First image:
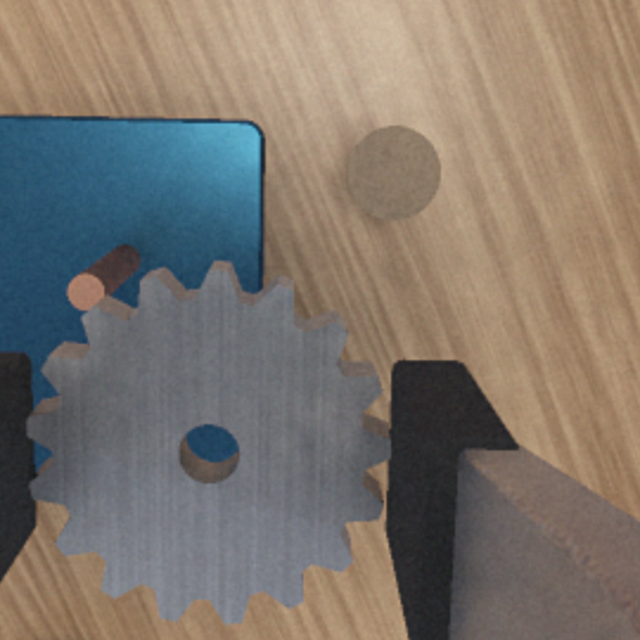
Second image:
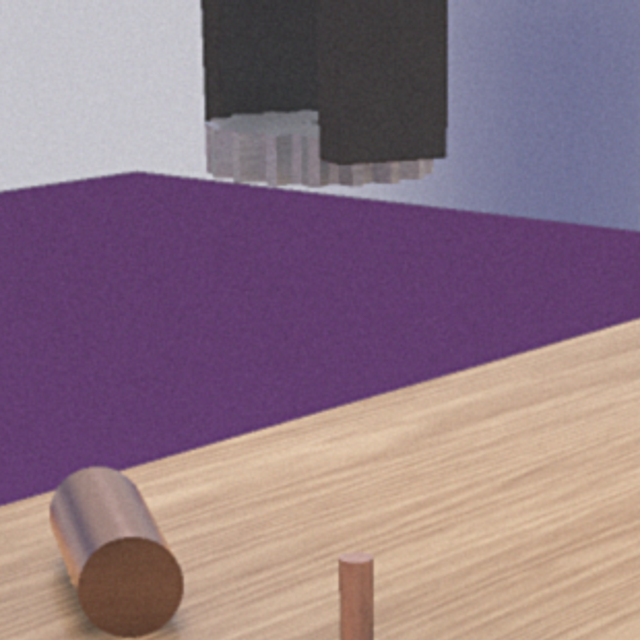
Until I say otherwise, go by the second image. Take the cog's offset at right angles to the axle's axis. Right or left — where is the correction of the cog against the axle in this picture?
Right
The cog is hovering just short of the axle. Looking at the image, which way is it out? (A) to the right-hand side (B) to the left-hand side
B
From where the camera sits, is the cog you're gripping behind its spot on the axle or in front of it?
Behind
